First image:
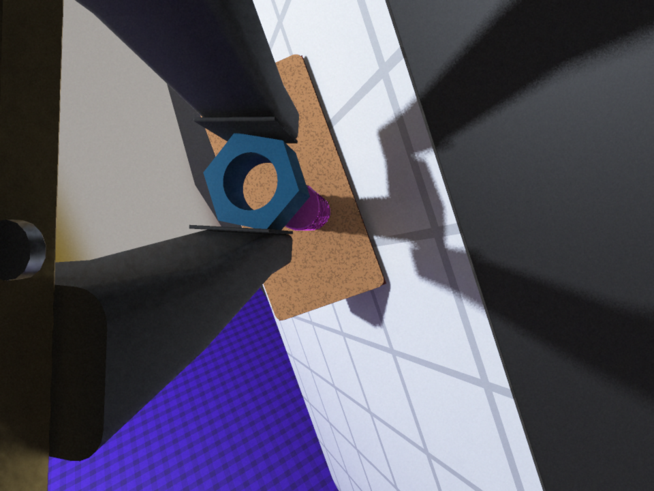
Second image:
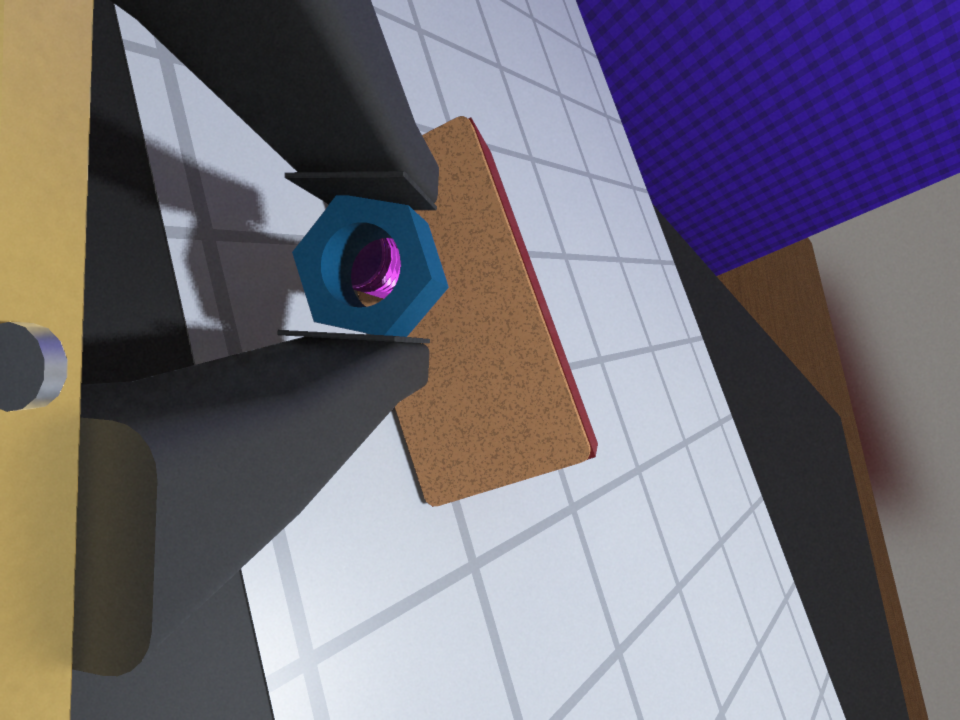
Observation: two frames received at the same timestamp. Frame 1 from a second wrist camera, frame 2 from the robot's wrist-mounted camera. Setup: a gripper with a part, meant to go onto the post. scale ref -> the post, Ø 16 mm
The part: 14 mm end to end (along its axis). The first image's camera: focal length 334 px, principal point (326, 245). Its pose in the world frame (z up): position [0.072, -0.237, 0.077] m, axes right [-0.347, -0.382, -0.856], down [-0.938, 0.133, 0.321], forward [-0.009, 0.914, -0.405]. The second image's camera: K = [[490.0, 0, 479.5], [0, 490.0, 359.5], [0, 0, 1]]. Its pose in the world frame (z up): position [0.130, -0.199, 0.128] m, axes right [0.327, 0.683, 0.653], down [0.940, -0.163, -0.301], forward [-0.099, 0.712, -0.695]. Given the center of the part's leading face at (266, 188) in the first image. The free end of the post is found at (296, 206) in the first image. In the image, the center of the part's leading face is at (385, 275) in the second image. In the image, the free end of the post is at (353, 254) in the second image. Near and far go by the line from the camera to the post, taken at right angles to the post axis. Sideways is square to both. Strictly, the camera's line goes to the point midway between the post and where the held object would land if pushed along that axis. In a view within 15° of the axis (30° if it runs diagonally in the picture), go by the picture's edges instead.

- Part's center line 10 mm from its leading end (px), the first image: (254, 183)
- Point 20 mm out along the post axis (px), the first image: (282, 201)
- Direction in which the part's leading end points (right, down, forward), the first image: [0.18, -0.02, 0.98]
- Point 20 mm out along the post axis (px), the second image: (300, 231)
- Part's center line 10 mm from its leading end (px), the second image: (367, 268)
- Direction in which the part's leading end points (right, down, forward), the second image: [0.18, -0.02, 0.98]
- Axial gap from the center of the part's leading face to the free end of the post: 2 mm
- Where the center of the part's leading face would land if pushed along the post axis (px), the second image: (390, 277)
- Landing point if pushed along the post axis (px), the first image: (268, 189)
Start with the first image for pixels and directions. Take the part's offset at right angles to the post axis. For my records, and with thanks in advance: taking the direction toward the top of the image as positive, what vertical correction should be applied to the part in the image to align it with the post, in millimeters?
-6 mm
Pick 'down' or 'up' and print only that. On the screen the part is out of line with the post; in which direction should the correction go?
down
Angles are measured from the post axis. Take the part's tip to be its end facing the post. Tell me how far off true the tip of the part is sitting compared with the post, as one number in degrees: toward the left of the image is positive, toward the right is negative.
-5°
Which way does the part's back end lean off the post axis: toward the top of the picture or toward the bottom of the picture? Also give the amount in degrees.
Up, 2°
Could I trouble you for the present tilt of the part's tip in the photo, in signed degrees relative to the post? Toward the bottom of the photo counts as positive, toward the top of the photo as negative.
+2°
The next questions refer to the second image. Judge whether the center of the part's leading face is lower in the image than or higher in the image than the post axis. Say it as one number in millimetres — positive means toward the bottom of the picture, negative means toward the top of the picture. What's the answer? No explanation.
+2
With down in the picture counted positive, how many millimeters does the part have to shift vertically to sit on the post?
-2 mm
